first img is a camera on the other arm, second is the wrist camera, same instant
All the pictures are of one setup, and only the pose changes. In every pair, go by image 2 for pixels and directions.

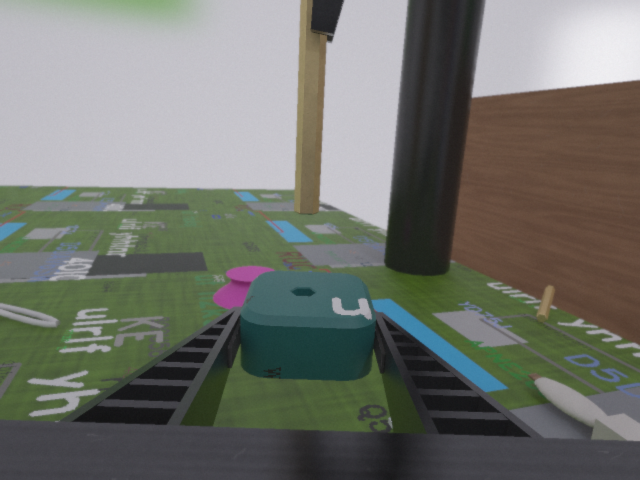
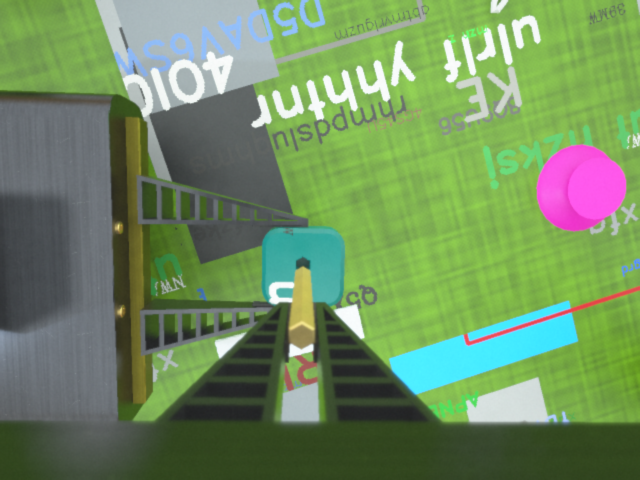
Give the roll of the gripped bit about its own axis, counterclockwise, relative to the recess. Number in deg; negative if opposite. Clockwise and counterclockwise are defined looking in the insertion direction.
0

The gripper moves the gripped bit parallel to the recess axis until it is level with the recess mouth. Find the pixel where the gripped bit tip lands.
(302, 265)

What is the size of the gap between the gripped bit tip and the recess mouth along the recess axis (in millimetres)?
22.0

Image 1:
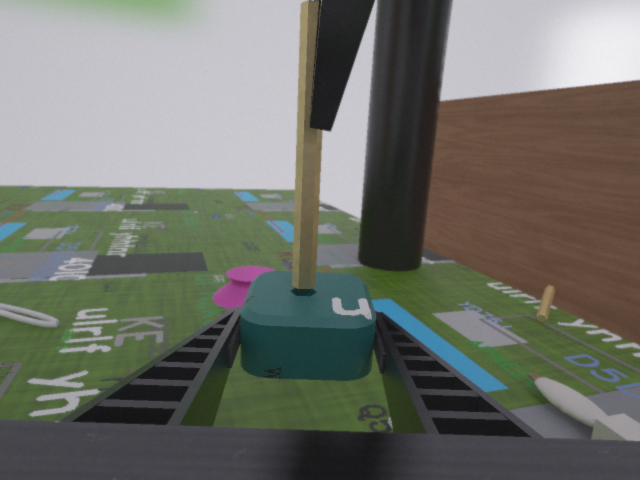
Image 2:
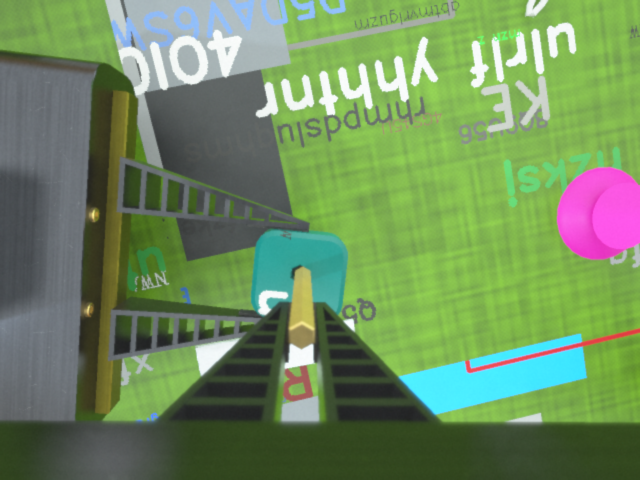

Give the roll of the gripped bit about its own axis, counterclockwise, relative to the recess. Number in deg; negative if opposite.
5

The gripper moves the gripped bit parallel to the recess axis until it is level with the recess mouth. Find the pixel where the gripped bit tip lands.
(302, 274)

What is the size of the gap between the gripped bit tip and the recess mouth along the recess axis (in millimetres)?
0.9

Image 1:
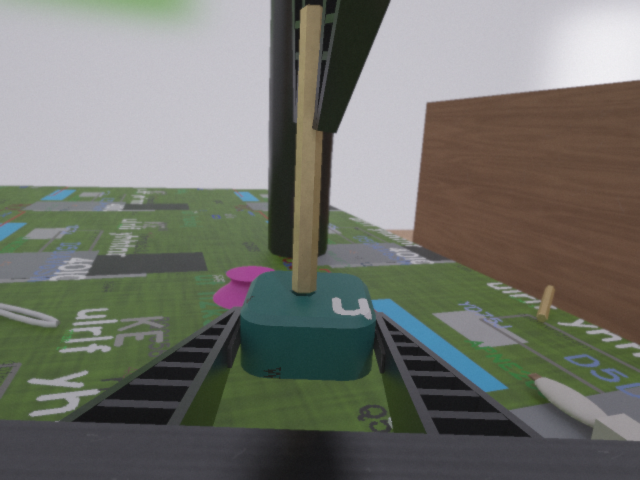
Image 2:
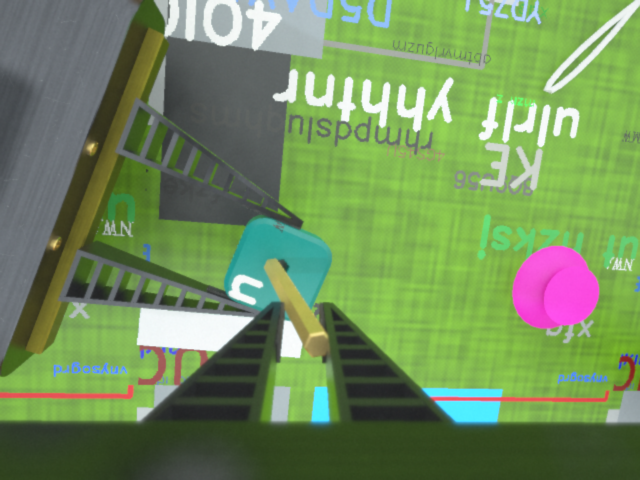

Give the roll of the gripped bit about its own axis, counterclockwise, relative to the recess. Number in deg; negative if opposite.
-1

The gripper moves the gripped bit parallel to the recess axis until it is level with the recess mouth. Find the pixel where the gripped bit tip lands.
(272, 265)

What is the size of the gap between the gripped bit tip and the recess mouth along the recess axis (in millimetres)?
1.3

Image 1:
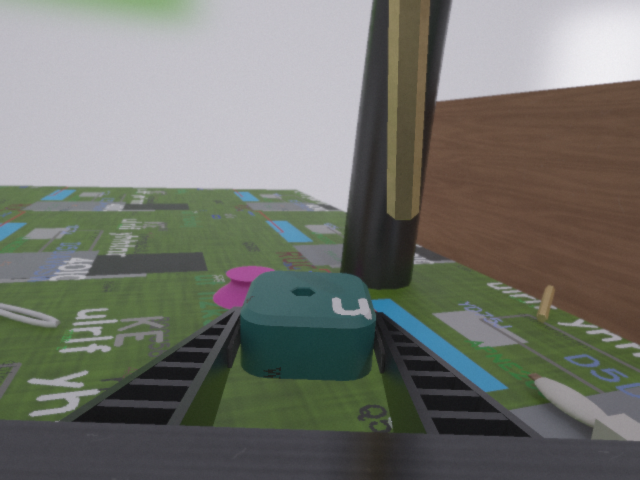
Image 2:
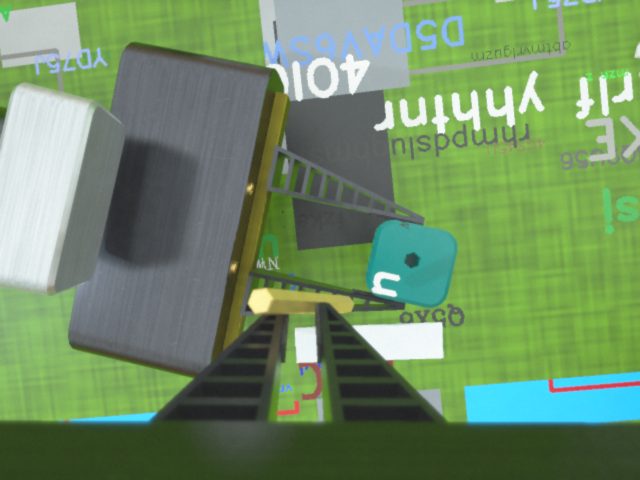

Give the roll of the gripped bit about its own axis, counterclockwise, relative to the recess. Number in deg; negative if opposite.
-8

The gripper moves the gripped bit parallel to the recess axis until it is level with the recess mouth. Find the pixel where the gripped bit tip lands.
(348, 294)

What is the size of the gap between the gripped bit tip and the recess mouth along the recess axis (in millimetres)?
27.6

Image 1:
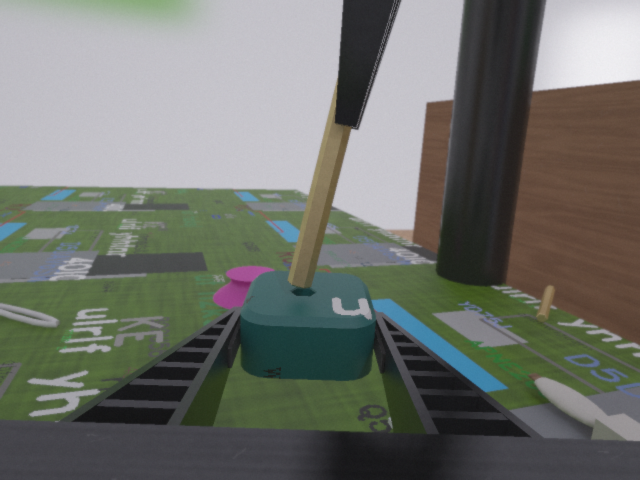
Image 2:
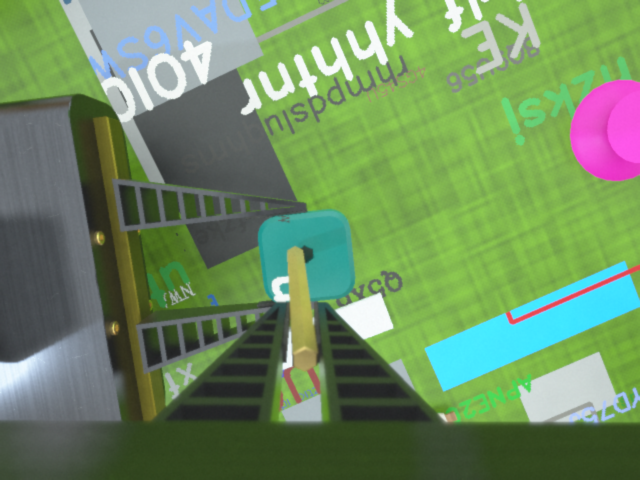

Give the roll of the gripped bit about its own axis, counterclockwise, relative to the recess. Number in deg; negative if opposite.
-8

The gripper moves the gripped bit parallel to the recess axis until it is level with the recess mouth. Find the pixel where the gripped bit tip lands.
(295, 252)

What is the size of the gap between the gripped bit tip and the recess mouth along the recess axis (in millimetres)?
3.2

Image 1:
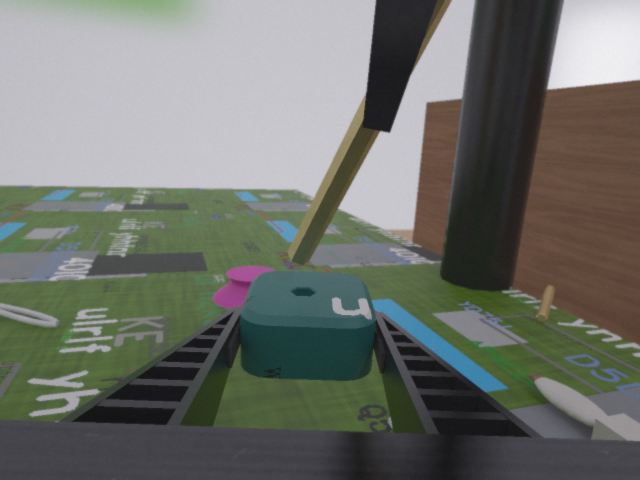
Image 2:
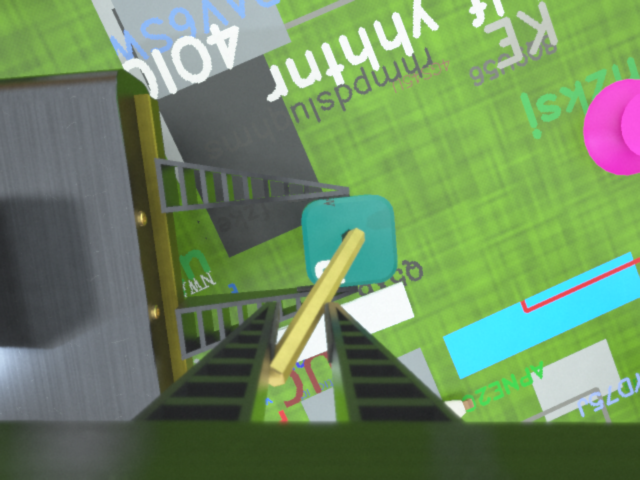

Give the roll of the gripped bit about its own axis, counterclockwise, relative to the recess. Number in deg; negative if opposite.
-2

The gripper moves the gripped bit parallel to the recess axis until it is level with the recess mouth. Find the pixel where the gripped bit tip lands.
(354, 233)

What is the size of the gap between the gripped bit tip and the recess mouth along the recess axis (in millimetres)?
9.1
